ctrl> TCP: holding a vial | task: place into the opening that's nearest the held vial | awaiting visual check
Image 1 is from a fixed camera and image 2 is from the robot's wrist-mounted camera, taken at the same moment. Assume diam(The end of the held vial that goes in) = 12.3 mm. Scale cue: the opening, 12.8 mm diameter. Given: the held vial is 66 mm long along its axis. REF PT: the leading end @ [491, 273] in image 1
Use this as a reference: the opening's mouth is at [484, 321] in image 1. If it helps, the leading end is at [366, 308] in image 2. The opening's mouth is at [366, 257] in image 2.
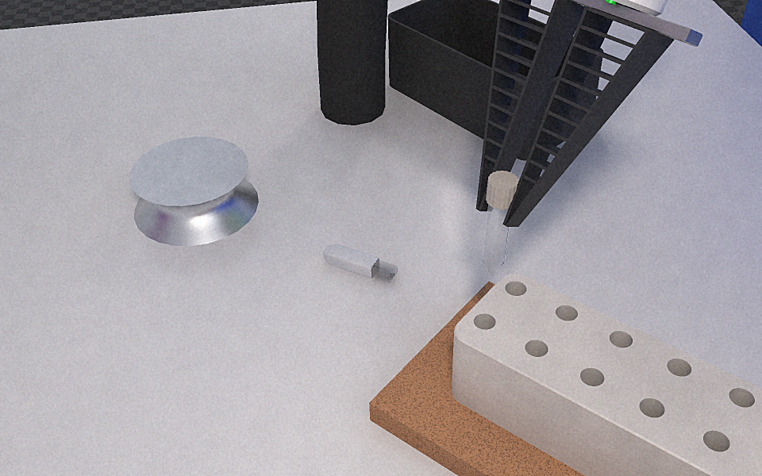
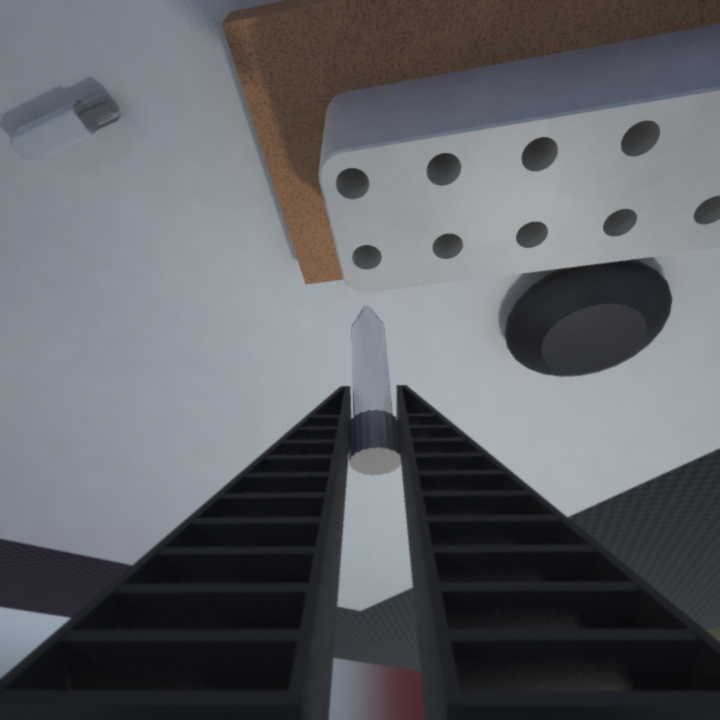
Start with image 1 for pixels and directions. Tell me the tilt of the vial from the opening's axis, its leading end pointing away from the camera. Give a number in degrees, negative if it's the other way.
1
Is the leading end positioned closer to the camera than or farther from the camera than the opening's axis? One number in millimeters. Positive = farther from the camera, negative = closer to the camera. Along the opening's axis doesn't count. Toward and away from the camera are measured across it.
2.4
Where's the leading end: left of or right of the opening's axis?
Right
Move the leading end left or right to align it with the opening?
Left
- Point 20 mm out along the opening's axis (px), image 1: [486, 296]
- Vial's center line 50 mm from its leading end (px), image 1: [500, 204]
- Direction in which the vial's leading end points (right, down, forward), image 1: [0.00, 0.74, 0.67]
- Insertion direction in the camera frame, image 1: [0.02, 0.76, 0.65]
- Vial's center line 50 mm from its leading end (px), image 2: [373, 417]
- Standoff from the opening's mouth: 35.7 mm
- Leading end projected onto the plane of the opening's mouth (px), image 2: [366, 251]
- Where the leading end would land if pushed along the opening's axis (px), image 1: [487, 318]
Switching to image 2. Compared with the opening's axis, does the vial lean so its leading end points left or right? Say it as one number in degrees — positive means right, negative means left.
-2
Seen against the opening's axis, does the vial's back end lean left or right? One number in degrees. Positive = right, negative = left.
2
